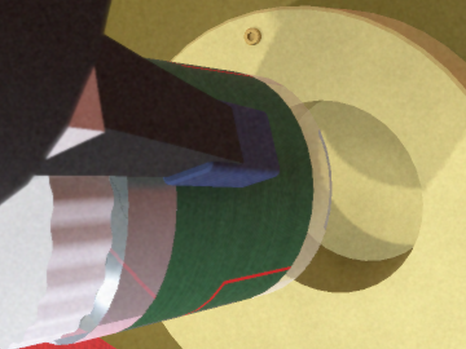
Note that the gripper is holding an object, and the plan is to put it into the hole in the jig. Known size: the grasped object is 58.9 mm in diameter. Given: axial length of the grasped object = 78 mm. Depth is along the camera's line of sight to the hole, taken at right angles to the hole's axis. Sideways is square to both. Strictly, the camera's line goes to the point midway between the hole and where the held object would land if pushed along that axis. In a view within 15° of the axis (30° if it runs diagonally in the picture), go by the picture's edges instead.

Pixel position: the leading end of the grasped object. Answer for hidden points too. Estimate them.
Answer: [244, 185]

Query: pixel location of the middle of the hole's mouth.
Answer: [326, 199]

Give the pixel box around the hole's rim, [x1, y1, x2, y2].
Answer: [239, 101, 422, 292]

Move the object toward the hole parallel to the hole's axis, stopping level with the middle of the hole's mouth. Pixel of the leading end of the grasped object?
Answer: [288, 165]

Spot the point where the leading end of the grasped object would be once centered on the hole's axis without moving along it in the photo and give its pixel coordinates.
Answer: [286, 224]

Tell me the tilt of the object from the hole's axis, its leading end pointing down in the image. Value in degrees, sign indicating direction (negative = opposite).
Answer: 14

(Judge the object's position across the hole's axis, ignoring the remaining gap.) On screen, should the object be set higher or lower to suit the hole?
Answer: lower

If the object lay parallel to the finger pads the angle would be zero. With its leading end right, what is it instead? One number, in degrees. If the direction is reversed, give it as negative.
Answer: 11

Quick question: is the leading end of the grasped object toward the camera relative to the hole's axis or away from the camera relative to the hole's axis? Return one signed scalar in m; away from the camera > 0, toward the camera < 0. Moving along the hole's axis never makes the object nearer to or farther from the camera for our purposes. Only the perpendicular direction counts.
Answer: 0.0060

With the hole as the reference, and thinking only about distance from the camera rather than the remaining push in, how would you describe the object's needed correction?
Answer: Closer to the camera

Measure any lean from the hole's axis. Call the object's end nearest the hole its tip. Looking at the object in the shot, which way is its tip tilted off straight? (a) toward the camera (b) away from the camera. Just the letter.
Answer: a

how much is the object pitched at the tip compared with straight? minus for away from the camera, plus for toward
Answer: +5°
